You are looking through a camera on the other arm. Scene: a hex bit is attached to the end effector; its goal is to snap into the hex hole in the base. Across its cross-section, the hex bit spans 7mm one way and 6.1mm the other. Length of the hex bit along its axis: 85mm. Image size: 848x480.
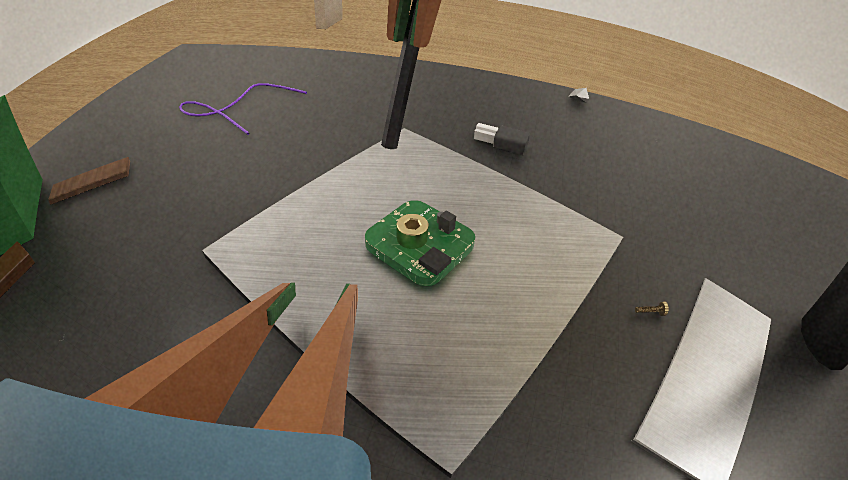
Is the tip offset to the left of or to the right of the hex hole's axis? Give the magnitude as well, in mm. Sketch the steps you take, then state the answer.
Tip at x=388, y=147, hex hole at x=412, y=223
Gap along the axis ≈ 39.8 mm
Pushed straight in, it lands at x=389, y=217
Its miss has a component of 22.7 px to the left
Scale that way ≈ 2.09 px/mm
Offset = 22.7 / 2.09 = 10.9 mm
Answer: left, 10.9 mm
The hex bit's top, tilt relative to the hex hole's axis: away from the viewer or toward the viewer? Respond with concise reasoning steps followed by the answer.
If it were straight, the hex bit would be seen about 57° from end-on
It's seen about 76° from end-on
Its top leans 76 - 57 = 19° away from the viewer, so its tip points toward the viewer
Answer: away
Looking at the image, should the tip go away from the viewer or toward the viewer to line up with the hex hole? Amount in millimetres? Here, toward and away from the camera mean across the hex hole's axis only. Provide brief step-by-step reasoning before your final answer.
Tip at x=388, y=147, hex hole at x=412, y=223
Gap along the axis ≈ 39.8 mm
Pushed straight in, it lands at x=389, y=217
Its miss has a component of 6.3 px away from the viewer
Scale that way ≈ 1.4 px/mm
Offset = 6.3 / 1.4 = 4.5 mm
Answer: toward, 4.5 mm
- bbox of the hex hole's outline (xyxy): [405, 218, 420, 228]
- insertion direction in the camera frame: [-0.04, 0.72, 0.70]
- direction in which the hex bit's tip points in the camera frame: [-0.22, 0.89, 0.41]
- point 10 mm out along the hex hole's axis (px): x=413, y=207
